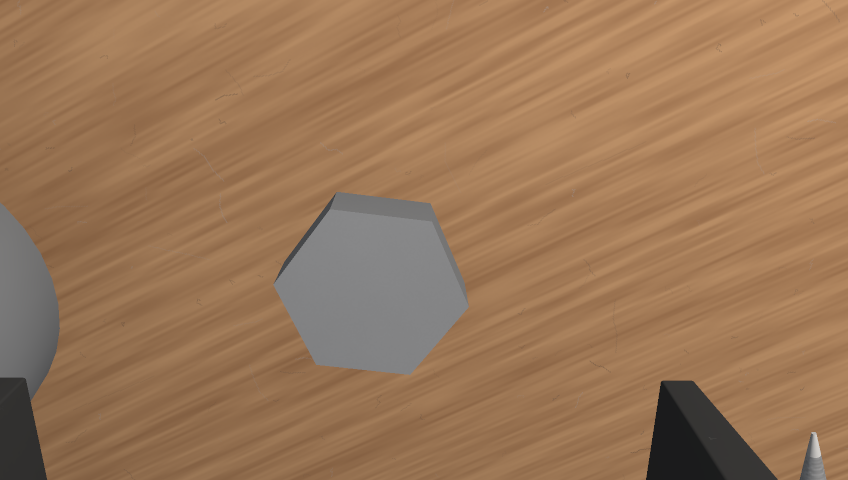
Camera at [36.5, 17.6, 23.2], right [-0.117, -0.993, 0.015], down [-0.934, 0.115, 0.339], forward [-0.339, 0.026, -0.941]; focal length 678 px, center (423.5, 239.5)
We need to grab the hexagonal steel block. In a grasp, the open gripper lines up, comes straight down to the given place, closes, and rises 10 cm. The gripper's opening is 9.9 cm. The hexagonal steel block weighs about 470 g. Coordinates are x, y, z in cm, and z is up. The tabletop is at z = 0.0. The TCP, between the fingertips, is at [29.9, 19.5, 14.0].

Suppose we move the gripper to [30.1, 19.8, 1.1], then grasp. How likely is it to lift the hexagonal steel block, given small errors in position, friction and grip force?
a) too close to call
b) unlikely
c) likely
a
